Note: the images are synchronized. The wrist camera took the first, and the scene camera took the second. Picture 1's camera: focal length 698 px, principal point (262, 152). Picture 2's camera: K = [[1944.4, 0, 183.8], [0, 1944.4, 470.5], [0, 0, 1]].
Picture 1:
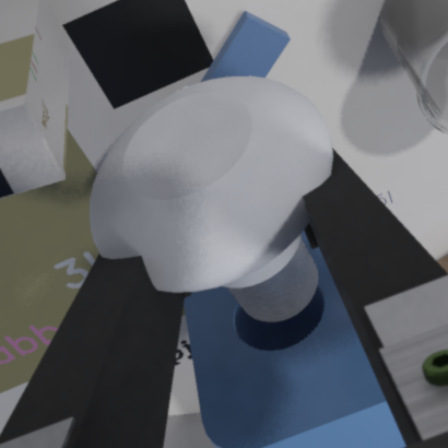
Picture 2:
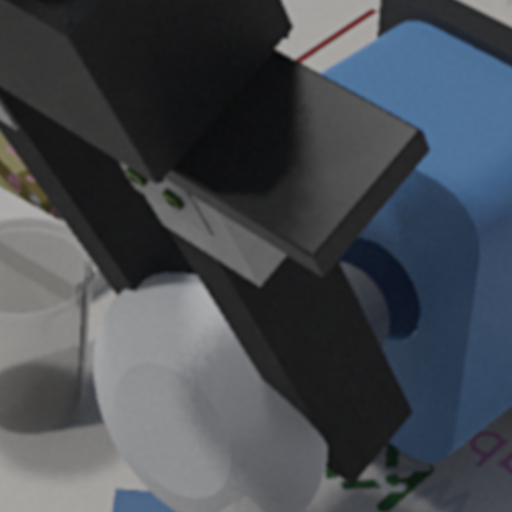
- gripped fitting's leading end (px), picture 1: (278, 285)
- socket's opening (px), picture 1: (278, 309)
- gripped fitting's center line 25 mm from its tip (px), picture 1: (245, 233)
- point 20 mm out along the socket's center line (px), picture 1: (256, 261)
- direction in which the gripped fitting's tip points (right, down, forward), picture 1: [0.35, 0.64, 0.69]
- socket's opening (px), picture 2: (374, 290)
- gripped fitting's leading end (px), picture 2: (348, 308)
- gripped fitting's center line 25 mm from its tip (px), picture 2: (278, 357)
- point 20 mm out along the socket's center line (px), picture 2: (312, 334)
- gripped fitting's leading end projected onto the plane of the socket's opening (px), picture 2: (364, 296)
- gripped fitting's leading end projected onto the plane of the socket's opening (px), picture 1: (284, 297)
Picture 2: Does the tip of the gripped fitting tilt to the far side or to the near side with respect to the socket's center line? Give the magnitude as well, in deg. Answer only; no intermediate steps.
far side, 9°
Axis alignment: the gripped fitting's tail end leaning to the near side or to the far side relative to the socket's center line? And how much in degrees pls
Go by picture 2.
near side, 9°
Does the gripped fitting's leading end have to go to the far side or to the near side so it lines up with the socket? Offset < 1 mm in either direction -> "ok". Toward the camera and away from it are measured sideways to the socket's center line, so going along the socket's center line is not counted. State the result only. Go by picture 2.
near side
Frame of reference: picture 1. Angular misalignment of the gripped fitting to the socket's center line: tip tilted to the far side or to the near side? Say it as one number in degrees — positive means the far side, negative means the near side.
7
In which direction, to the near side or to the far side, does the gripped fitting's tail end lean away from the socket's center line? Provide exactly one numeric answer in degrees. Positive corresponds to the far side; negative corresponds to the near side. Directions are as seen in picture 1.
-7
